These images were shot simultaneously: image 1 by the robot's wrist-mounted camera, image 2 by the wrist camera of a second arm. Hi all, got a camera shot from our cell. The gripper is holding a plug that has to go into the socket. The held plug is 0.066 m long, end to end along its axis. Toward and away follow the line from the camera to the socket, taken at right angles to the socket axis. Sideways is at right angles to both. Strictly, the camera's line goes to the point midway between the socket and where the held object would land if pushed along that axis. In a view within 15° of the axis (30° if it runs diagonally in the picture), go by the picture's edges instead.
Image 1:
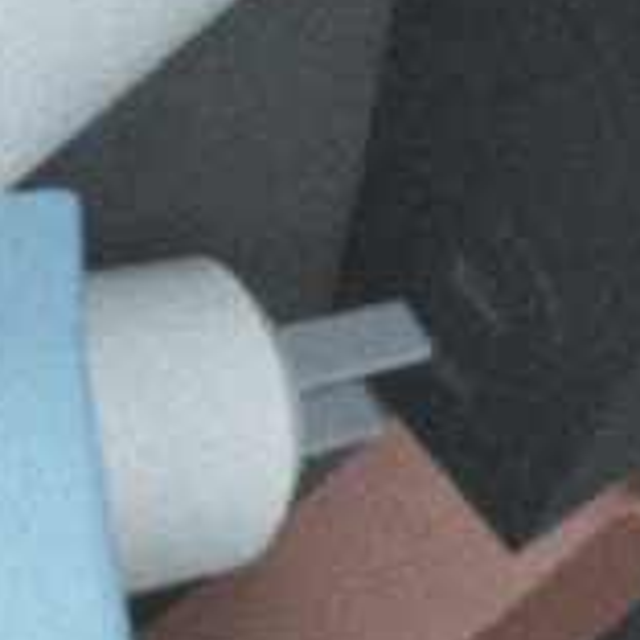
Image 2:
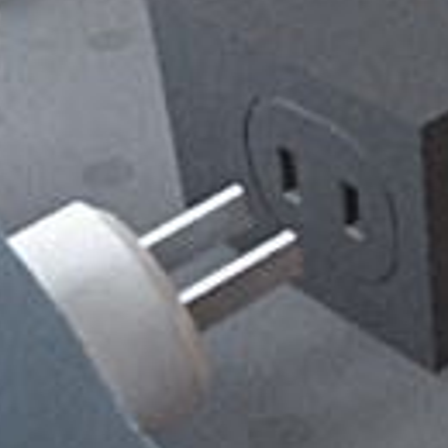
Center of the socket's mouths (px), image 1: (465, 332)
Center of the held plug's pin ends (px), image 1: (394, 369)
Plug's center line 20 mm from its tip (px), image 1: (221, 411)
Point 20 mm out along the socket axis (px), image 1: (312, 409)
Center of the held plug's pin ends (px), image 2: (272, 227)
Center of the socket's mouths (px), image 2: (319, 191)
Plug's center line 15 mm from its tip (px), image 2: (176, 282)
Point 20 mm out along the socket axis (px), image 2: (203, 258)
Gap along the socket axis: 9.2 mm
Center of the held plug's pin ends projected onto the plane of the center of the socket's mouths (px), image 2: (323, 197)
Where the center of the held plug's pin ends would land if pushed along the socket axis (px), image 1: (460, 334)
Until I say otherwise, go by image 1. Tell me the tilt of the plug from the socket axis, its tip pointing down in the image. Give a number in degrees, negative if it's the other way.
+10.0
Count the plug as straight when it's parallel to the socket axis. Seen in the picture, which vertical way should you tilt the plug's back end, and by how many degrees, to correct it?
Down, 10.0°
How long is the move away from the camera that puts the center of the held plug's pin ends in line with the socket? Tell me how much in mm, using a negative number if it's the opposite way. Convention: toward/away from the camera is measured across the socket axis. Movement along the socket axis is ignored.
-1.0
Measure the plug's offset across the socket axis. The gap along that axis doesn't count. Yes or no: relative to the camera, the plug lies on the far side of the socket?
Yes
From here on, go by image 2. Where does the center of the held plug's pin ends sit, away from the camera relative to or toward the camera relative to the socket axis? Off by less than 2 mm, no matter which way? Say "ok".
ok
